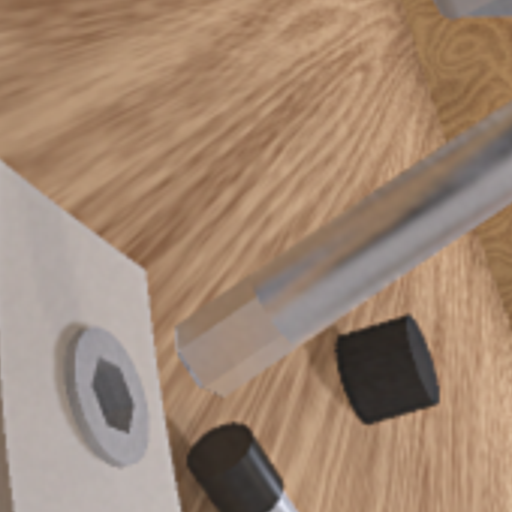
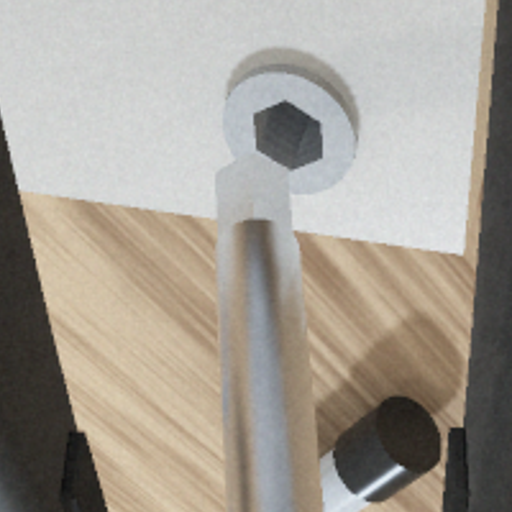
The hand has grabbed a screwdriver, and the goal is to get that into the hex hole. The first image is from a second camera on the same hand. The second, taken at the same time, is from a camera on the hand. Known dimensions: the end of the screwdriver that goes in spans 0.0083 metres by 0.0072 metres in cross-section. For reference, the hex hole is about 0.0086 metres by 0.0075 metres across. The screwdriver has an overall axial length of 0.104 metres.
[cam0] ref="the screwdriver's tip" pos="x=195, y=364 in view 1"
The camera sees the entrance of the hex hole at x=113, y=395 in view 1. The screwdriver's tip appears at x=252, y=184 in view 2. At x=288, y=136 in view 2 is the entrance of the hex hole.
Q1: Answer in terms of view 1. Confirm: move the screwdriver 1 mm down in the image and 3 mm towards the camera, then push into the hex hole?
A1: No. That move goes the wrong way. Swing the screwdriver's rear end 16.7 degrees down in the image and 5.5 degrees towards the camera, pivoting on its tip. Move the screwdriver 1 mm down in the image and 3 mm away from the camera. Then push it straight in.
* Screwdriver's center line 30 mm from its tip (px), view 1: x=443, y=196
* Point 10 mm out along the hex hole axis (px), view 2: x=265, y=200
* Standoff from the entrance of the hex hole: 12 mm
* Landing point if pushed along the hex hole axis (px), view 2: x=281, y=107
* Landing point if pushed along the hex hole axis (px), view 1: x=97, y=392
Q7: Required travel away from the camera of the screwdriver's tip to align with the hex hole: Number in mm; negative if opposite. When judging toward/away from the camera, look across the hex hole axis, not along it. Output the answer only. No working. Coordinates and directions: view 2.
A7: +3
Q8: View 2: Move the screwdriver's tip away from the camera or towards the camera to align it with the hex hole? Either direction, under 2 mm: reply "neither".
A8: Away
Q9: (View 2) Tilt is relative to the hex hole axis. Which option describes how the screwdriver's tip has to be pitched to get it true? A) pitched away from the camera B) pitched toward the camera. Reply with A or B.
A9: B
